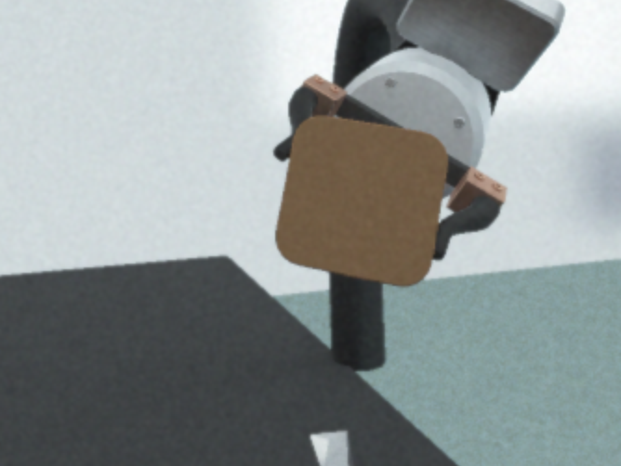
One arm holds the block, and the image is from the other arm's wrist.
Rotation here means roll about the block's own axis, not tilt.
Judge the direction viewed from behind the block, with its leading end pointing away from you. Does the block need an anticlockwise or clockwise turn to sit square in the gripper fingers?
Anticlockwise
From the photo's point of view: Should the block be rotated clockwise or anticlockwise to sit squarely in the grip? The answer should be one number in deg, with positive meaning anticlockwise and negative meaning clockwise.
-23
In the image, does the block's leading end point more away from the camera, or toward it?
Toward
